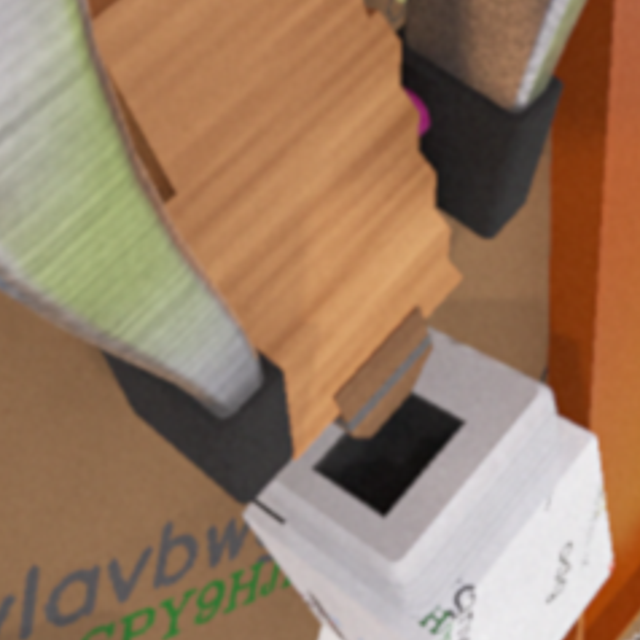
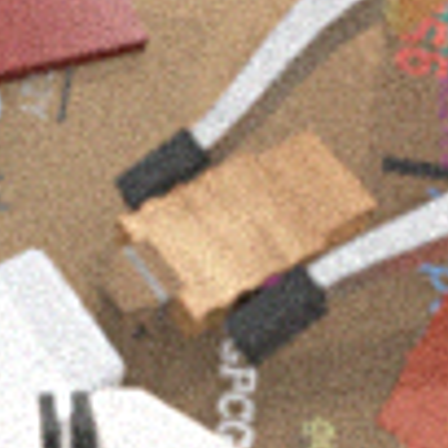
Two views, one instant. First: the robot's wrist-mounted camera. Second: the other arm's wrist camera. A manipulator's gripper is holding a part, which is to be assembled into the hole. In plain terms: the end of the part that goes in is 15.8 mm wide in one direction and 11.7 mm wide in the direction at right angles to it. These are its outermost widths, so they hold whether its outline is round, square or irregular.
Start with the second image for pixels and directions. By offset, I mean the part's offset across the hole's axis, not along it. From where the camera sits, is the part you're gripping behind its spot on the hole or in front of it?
In front
